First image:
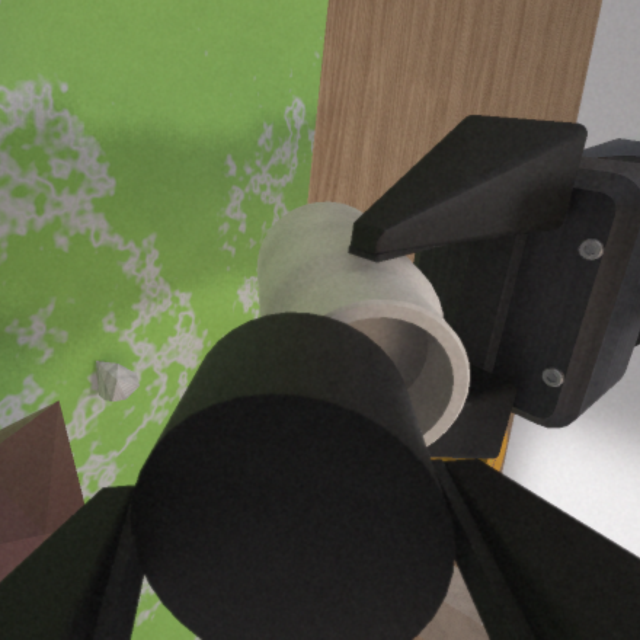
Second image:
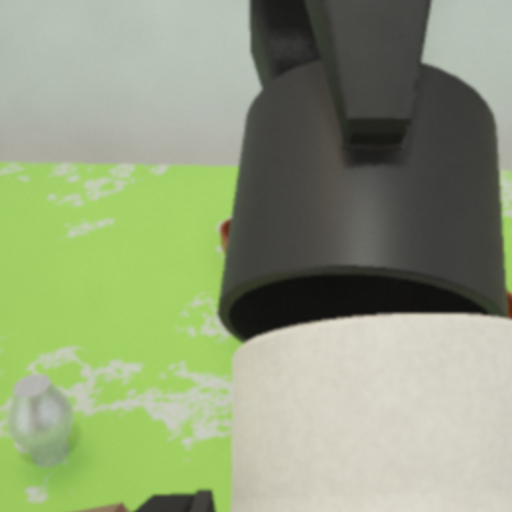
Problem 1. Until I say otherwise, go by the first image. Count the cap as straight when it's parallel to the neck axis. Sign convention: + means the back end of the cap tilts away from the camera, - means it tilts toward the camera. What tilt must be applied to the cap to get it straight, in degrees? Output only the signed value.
+8
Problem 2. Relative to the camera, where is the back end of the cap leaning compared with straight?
Toward the camera
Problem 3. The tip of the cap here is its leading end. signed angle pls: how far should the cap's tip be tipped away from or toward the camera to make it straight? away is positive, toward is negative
-8°
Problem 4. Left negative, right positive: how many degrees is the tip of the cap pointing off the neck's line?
6°
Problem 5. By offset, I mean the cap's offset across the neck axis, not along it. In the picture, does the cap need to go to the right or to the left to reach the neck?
It needs to go to the right.
